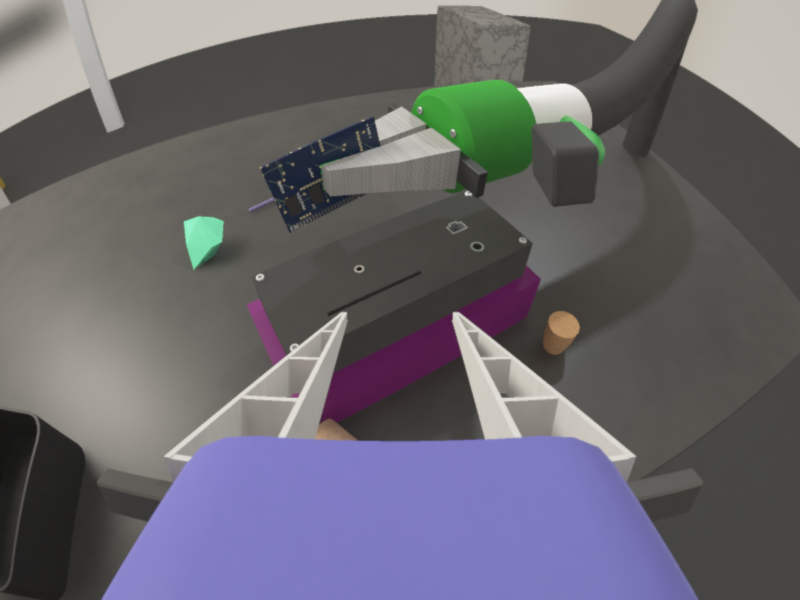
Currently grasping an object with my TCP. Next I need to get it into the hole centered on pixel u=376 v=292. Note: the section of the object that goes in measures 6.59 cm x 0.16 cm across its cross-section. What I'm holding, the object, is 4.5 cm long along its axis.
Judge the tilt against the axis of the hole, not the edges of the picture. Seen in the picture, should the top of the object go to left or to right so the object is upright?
right

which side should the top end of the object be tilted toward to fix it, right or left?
right

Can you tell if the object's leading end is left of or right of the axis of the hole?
left

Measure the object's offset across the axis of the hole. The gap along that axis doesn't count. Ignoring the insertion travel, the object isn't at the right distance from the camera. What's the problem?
It's too far from the camera.

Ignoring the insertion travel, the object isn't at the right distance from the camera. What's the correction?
Bring it closer to the camera.

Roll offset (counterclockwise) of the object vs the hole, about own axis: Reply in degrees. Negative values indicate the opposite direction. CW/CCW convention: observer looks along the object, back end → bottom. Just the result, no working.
-1

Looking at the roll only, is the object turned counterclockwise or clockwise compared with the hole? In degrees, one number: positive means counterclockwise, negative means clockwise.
-1

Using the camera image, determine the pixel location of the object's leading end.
(340, 206)

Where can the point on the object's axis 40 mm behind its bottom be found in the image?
(320, 148)

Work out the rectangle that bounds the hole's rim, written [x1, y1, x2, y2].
[327, 270, 422, 315]

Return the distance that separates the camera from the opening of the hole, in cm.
25.2 cm

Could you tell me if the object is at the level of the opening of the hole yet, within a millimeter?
no

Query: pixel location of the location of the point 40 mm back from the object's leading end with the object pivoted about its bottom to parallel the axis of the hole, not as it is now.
(332, 146)

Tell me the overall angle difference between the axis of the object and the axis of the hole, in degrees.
9 degrees
